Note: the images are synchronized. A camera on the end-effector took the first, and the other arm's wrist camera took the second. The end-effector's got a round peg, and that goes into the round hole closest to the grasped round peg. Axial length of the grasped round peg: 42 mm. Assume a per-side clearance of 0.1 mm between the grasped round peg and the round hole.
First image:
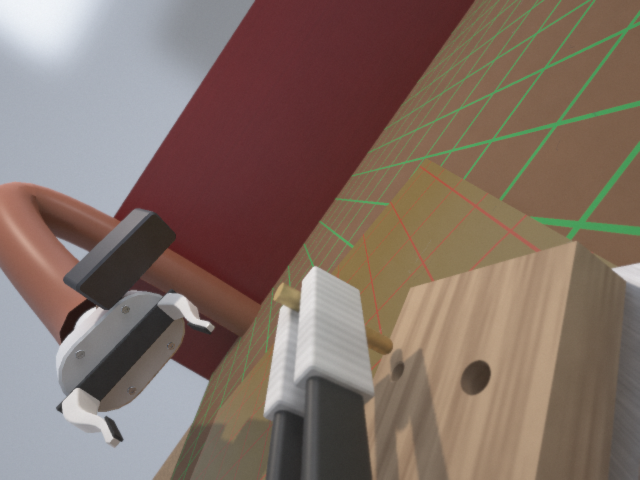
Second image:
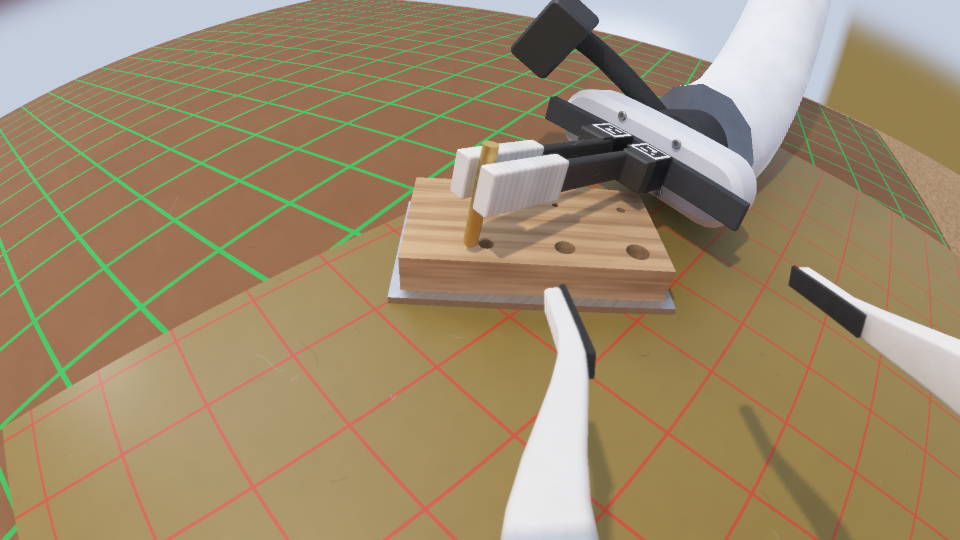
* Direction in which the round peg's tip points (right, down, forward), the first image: [0.84, 0.48, 0.27]
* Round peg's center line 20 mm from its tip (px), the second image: [479, 200]
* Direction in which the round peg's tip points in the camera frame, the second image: [-0.18, 0.79, 0.59]
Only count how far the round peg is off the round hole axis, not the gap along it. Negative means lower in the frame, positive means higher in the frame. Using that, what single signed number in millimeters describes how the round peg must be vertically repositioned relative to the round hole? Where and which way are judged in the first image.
-5 mm
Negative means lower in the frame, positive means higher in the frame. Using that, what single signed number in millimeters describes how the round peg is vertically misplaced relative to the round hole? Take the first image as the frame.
+5 mm
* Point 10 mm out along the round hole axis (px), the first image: [370, 354]
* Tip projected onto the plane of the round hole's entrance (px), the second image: [469, 249]
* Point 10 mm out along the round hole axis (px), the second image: [488, 222]
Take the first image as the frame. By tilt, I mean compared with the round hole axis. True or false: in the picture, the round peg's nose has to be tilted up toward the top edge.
False
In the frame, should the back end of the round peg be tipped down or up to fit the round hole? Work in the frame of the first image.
up
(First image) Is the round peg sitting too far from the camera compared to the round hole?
Yes
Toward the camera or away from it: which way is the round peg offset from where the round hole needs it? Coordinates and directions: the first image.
Away
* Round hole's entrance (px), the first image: [396, 371]
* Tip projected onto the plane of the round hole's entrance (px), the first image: [395, 352]
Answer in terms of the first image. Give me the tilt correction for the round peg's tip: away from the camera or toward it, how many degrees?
Toward the camera, 5°
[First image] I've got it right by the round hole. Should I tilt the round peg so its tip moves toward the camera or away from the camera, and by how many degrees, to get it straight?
Tip toward the camera, 5°
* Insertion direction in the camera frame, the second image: [-0.06, 0.76, 0.65]
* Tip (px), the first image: [390, 349]
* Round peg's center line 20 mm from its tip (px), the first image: [340, 323]
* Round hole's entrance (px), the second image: [486, 243]
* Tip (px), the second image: [469, 245]
